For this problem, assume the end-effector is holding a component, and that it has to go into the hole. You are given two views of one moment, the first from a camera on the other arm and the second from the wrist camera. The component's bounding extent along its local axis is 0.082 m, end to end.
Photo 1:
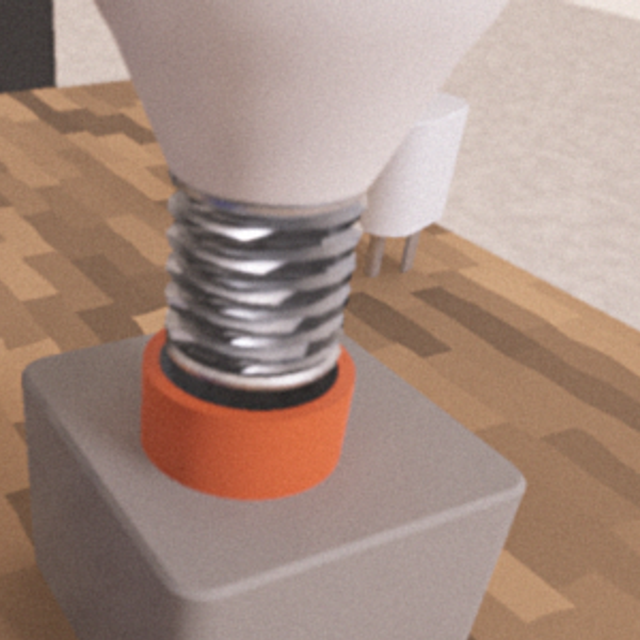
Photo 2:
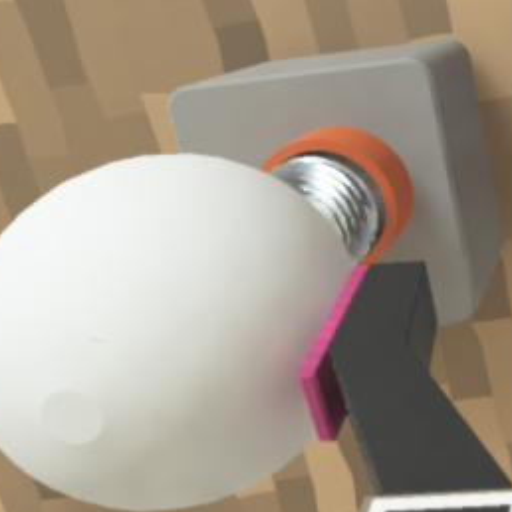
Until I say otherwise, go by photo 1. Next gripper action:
It's lined up and straight, so push it straight in.
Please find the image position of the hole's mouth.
[248, 361]
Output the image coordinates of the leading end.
[250, 347]
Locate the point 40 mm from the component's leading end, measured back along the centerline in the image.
[284, 43]
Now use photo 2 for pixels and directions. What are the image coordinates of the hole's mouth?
[324, 210]
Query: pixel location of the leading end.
[320, 213]
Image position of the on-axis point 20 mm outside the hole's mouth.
[287, 240]
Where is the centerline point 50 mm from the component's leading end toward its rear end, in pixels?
[205, 307]
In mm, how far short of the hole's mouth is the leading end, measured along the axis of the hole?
2.3 mm
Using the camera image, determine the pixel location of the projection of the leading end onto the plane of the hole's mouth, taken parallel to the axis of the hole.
[324, 210]
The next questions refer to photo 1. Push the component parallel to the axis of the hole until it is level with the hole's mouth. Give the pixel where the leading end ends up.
[248, 361]
